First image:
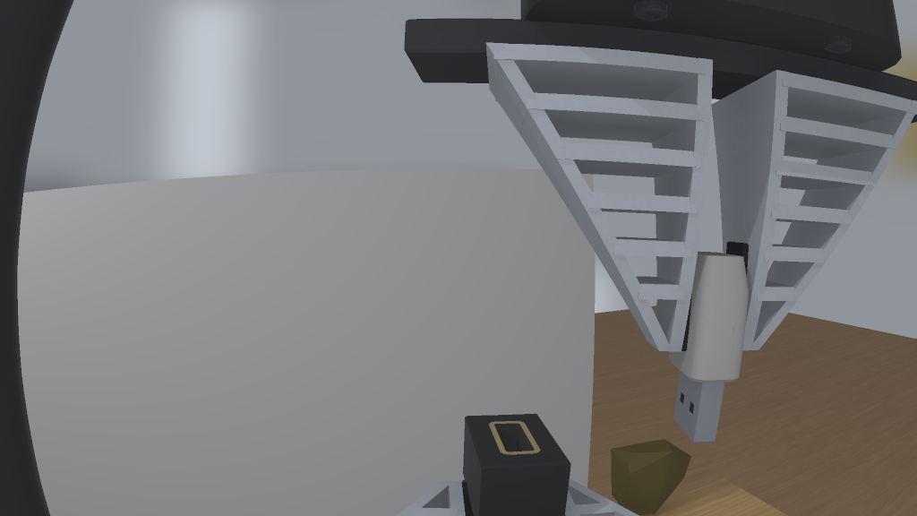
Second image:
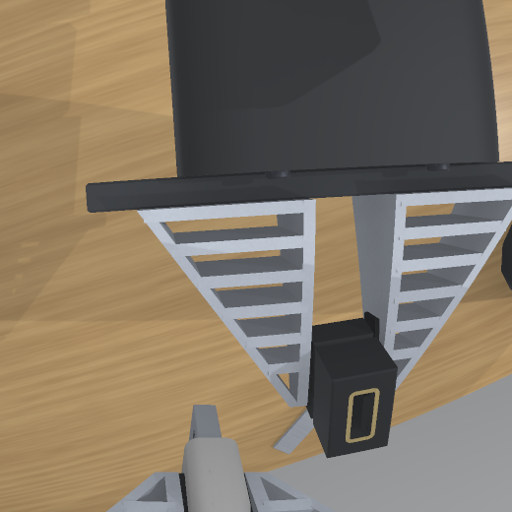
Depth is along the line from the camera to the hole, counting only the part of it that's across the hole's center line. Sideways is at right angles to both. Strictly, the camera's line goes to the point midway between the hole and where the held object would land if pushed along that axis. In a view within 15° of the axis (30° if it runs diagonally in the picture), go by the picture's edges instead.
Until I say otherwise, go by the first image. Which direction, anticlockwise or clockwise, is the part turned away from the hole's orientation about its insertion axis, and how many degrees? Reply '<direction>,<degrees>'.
clockwise,10.5

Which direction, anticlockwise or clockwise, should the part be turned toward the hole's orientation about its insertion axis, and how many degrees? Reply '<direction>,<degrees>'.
anticlockwise,10.5

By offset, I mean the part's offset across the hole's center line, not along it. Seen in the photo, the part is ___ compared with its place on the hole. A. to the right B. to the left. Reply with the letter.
A

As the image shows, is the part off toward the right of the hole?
Yes
